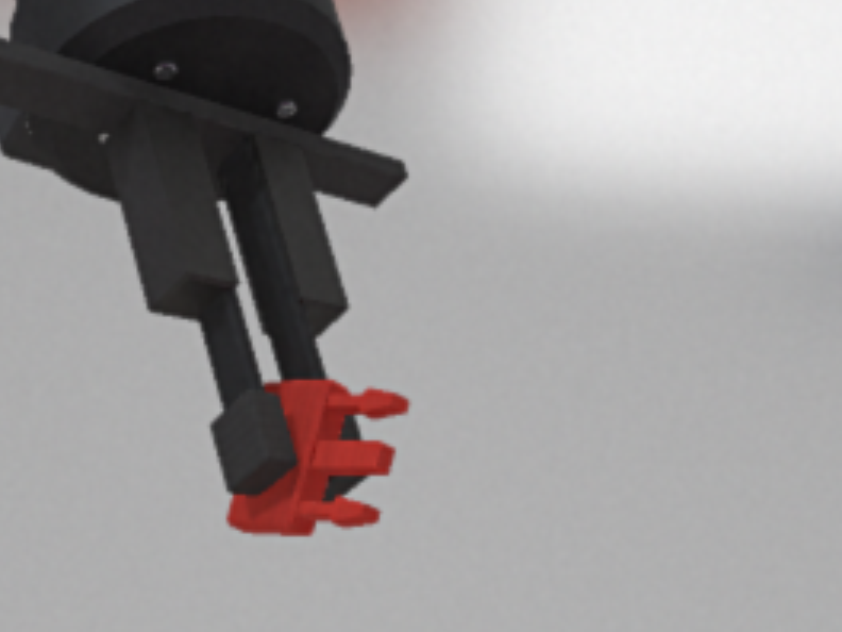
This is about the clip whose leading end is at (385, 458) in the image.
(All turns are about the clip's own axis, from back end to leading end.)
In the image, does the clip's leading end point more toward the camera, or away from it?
Toward
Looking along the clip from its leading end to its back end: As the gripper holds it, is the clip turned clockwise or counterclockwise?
Clockwise
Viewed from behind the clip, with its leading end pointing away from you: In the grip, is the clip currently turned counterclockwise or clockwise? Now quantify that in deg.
14 degrees counterclockwise
